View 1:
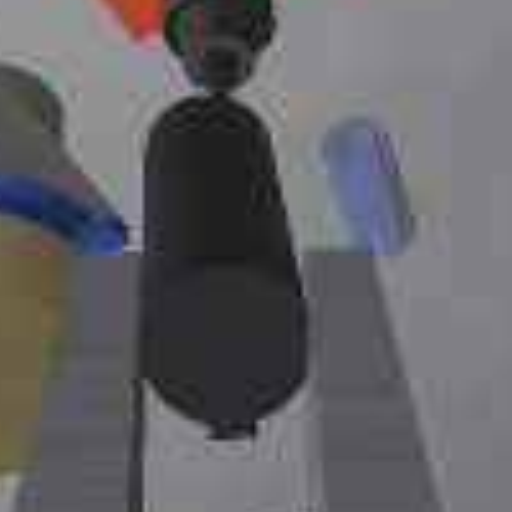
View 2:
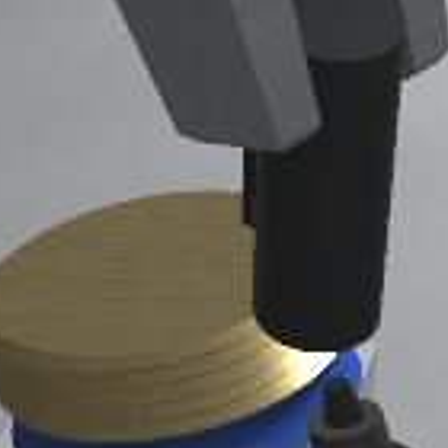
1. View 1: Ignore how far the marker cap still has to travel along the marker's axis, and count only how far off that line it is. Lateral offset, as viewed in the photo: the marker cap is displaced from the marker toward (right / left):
Left

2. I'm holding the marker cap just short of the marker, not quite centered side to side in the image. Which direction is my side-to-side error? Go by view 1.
Leftward.

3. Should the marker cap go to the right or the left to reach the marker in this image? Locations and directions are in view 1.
The right

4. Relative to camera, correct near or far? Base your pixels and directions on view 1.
Near

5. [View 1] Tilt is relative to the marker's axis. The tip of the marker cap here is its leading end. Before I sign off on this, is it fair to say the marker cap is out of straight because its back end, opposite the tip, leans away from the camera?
No

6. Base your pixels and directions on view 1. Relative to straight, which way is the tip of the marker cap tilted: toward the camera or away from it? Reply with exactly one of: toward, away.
away

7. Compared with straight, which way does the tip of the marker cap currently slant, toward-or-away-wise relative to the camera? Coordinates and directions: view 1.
Away from the camera

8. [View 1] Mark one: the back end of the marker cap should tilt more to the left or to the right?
left

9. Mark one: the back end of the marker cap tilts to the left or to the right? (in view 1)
right
